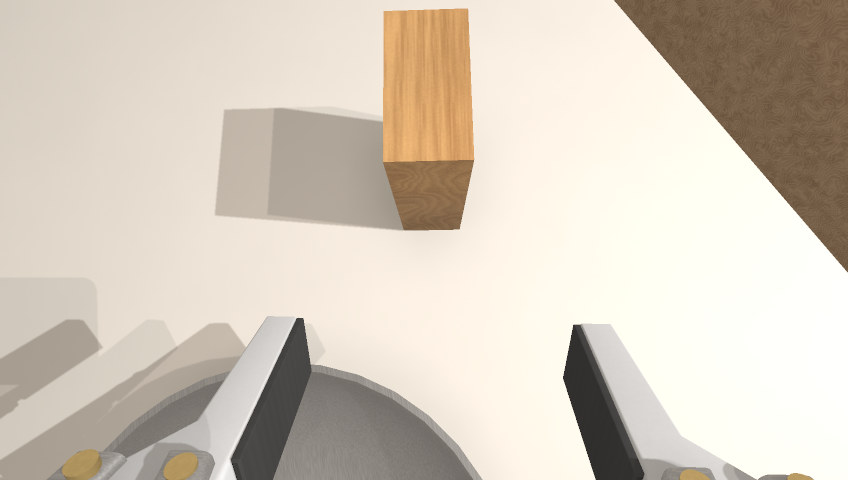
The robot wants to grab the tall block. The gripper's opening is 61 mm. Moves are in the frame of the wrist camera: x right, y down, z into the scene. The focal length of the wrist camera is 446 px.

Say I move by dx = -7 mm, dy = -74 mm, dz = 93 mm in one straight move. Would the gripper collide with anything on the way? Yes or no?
No
